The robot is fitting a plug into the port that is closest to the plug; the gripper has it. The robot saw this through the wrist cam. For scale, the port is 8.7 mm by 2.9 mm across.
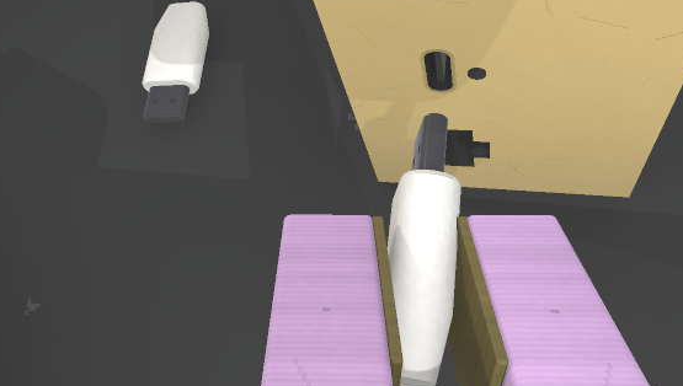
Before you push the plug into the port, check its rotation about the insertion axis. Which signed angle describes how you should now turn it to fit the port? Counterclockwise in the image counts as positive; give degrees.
+13.9°
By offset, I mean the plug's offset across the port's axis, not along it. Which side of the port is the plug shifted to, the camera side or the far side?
The camera side, 2.8 mm.
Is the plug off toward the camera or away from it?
toward
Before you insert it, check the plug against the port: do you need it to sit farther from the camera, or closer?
Farther
